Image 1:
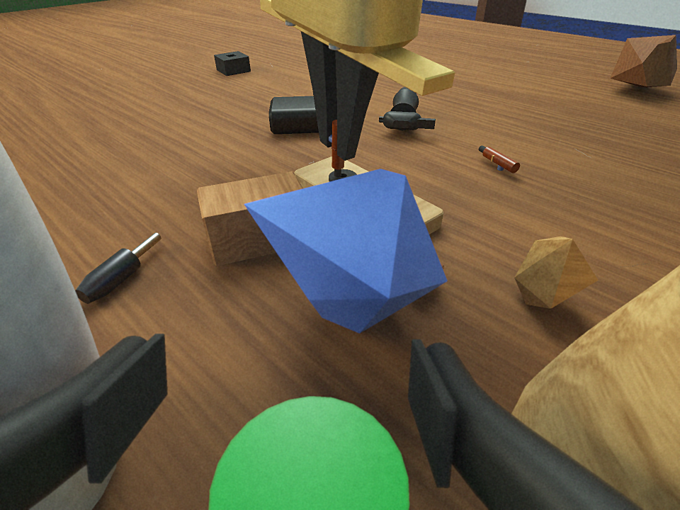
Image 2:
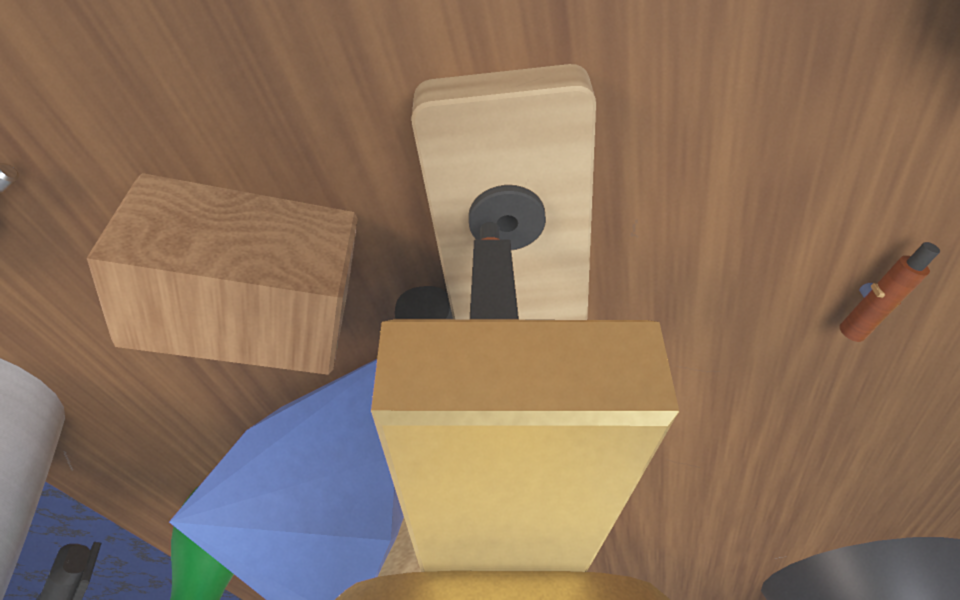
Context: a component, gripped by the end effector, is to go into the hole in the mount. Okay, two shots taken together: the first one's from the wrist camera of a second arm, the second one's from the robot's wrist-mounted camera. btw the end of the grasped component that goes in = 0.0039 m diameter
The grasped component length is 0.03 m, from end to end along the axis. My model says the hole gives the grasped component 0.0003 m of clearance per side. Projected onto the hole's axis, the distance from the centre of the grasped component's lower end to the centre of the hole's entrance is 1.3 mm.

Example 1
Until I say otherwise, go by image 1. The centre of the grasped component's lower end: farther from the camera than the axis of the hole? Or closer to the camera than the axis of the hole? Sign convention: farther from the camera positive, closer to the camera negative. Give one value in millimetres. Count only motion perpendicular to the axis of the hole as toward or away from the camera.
-2
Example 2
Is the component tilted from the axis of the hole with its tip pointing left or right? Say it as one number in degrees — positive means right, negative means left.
-2
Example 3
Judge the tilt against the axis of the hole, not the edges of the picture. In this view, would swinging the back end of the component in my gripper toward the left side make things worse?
No
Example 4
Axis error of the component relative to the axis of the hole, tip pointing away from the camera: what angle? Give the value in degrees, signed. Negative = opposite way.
5
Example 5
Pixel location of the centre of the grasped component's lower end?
(337, 175)
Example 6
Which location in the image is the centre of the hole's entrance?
(343, 175)
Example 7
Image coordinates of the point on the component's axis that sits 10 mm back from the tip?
(338, 158)
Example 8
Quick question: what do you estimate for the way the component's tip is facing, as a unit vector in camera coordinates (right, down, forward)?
[-0.03, 0.72, 0.69]
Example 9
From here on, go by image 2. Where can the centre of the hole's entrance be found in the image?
(507, 223)
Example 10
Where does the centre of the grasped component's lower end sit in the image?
(490, 228)
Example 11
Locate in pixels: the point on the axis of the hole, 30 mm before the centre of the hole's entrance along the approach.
(516, 339)
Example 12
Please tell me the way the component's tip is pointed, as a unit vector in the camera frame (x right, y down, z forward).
[0.00, -0.79, 0.61]
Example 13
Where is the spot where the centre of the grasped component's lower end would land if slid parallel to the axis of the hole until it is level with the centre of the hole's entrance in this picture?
(489, 224)
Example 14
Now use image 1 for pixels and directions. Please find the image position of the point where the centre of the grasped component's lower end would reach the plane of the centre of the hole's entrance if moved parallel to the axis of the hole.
(337, 177)
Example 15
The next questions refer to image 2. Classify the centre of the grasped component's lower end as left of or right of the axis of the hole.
left
